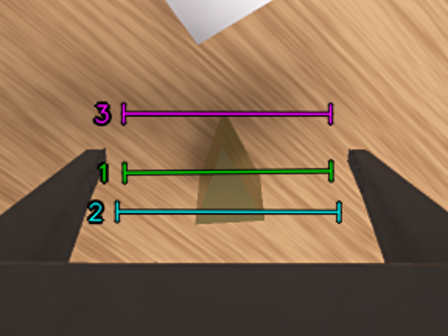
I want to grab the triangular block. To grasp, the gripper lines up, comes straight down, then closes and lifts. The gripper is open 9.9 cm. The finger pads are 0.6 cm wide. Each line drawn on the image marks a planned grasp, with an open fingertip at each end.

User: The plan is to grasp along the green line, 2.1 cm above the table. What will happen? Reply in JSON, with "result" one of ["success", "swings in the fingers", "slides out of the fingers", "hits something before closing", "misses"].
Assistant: {"result": "success"}
